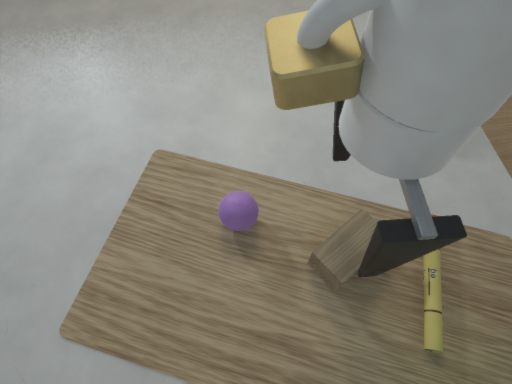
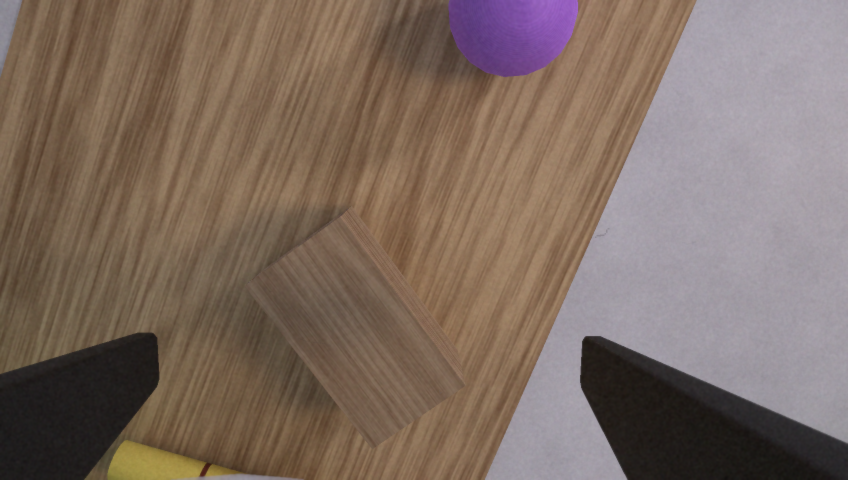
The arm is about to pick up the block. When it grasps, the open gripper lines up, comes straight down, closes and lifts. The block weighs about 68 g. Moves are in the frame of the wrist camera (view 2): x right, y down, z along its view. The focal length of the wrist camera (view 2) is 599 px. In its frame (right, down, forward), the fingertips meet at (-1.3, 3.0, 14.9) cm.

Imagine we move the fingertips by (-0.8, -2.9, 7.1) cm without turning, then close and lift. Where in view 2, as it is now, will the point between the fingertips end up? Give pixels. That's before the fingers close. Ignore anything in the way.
(366, 240)

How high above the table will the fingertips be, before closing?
2.0 cm

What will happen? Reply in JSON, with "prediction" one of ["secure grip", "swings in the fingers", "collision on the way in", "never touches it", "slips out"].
{"prediction": "slips out"}

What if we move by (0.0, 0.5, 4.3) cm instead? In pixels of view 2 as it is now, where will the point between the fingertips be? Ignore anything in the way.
(383, 348)

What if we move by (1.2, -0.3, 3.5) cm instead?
(420, 328)

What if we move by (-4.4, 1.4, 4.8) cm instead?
(250, 372)

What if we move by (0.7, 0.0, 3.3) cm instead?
(404, 338)

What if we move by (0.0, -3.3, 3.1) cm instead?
(380, 228)

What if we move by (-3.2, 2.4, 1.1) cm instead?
(254, 442)

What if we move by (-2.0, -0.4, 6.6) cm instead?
(331, 311)
